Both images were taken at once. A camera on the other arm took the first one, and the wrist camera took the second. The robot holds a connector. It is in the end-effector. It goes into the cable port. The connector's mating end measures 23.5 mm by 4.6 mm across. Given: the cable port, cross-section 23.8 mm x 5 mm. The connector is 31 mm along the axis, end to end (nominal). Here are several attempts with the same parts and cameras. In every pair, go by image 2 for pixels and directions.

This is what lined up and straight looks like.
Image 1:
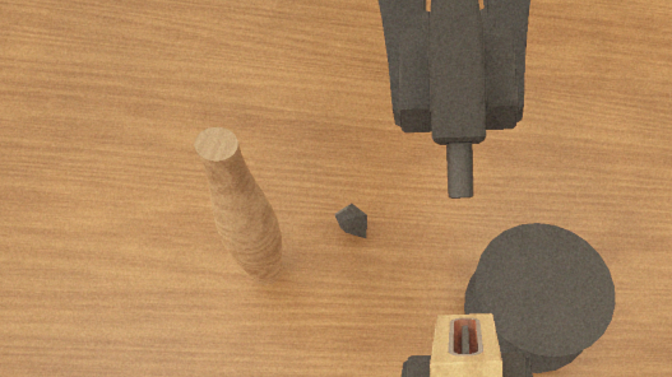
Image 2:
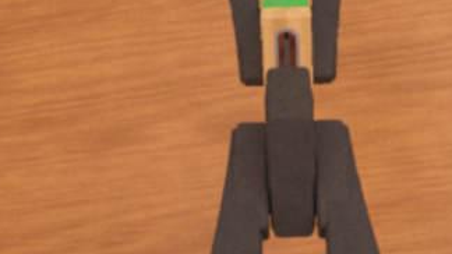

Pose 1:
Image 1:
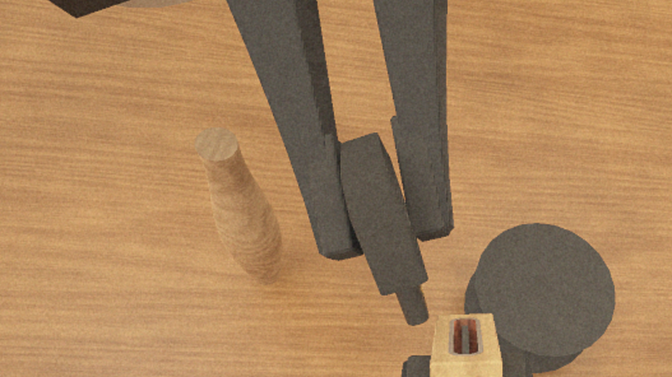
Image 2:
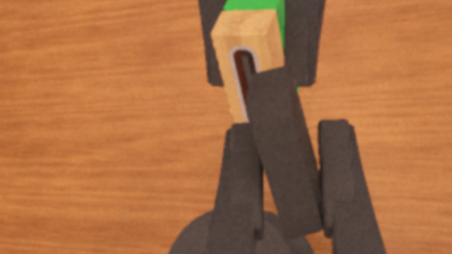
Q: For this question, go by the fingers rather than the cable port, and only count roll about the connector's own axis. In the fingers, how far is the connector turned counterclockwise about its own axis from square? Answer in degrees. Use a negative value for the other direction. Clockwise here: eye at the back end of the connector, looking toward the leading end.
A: 13
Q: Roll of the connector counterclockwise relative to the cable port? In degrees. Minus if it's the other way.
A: 8
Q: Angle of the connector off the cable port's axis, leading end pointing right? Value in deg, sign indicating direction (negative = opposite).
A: -5
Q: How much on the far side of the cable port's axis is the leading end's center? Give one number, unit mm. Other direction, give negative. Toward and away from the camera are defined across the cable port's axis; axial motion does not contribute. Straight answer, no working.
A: -3.7
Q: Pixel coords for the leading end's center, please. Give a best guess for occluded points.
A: (286, 114)

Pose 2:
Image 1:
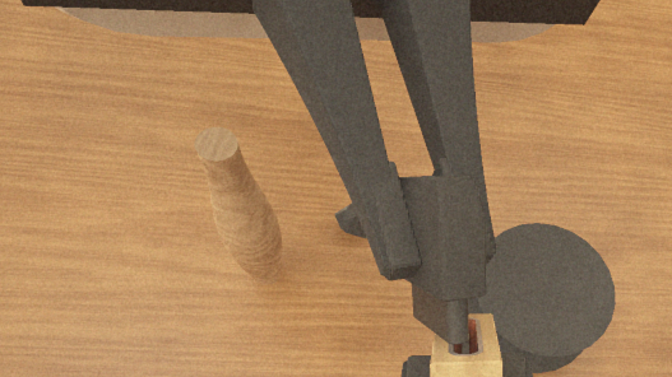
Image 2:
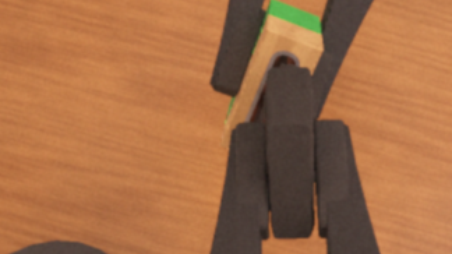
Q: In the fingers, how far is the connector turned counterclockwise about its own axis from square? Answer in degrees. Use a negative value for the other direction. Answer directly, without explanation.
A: 0
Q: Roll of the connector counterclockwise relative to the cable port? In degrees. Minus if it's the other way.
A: 24
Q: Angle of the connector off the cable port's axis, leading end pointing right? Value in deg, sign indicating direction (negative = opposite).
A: 0
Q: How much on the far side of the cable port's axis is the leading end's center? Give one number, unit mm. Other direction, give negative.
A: 1.6
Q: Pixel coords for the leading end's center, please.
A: (291, 111)

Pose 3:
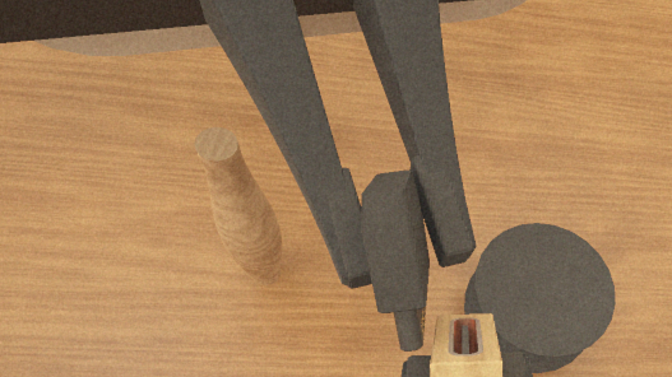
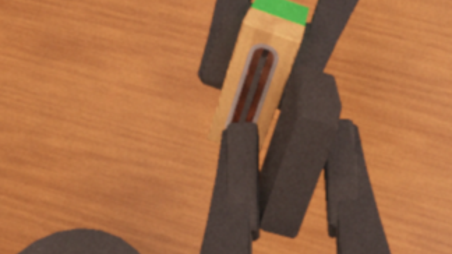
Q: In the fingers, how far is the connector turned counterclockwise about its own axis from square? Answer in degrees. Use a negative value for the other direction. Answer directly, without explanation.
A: -19
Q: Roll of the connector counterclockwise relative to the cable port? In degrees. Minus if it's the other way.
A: 1
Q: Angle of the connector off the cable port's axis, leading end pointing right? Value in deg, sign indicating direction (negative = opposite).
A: -5
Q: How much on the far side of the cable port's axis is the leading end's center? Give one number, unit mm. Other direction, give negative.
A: 1.1
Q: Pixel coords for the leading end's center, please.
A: (293, 114)

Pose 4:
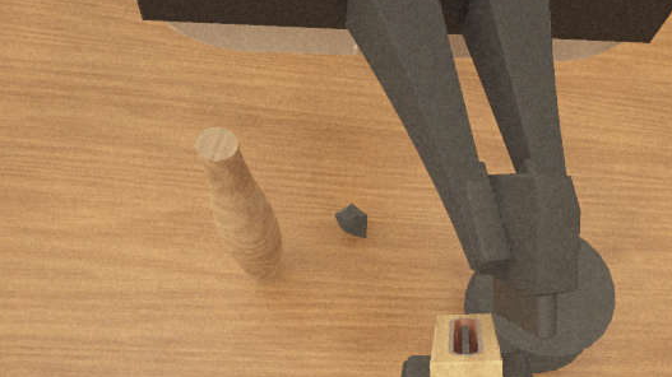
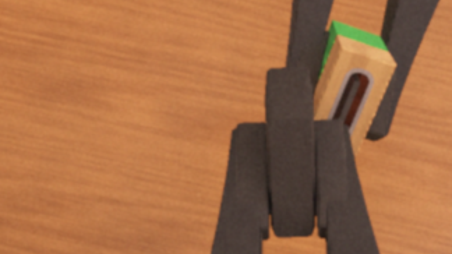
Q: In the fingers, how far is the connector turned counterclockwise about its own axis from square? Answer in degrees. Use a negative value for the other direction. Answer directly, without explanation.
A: 0
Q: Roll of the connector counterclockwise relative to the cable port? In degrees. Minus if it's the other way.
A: 21
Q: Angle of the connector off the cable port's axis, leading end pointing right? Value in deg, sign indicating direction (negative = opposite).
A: 0
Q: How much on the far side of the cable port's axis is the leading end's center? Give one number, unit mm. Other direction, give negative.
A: -3.6
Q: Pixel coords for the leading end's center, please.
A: (289, 114)
